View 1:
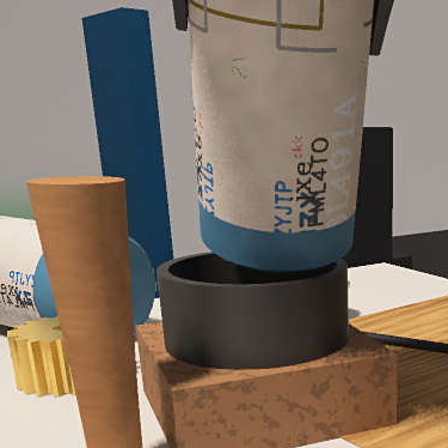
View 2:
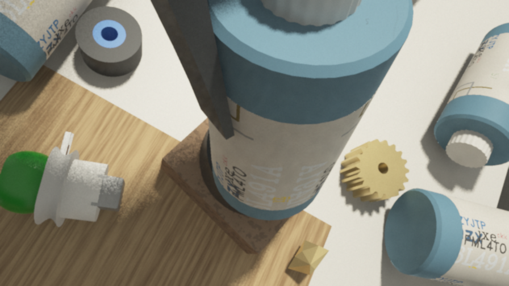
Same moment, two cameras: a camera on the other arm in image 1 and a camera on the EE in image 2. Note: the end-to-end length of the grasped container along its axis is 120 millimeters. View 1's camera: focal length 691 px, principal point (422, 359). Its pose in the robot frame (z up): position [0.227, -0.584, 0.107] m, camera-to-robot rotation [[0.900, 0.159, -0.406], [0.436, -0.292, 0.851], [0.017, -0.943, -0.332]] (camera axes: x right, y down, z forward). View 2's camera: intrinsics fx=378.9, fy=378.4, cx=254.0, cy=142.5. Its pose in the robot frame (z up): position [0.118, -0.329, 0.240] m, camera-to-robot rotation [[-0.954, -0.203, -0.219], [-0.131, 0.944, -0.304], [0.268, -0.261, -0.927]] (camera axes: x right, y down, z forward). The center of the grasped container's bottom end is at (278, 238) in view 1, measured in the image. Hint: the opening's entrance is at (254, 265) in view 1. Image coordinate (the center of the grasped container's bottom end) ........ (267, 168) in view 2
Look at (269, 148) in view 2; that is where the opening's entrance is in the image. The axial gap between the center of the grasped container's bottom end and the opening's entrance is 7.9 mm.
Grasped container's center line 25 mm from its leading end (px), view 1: (279, 174)
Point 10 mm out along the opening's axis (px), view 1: (252, 237)
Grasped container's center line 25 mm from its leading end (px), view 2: (273, 144)
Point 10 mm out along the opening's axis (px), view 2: (275, 144)
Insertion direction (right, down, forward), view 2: [-0.27, 0.26, 0.93]
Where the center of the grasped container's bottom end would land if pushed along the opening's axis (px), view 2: (263, 171)
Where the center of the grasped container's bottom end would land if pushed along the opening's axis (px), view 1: (279, 259)
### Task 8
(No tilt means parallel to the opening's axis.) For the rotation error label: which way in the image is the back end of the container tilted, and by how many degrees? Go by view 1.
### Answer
Right, 3°
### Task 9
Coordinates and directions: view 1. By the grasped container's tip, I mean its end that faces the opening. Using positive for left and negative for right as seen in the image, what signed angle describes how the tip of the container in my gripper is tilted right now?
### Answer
3°
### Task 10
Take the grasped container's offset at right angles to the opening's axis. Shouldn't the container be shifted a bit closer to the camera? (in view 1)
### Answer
Yes
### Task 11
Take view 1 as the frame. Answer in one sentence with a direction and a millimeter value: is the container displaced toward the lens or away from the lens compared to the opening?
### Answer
It is displaced 8.8 mm away from the lens.
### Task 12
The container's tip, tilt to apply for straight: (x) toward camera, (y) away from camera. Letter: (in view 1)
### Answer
x
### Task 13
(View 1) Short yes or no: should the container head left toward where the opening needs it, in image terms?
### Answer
Yes
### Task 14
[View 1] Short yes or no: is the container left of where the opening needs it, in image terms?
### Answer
No
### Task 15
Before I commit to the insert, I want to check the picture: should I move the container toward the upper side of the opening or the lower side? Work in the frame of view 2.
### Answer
Move it toward the upper side in the picture.
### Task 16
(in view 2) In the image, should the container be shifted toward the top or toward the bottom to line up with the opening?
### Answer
Toward the top
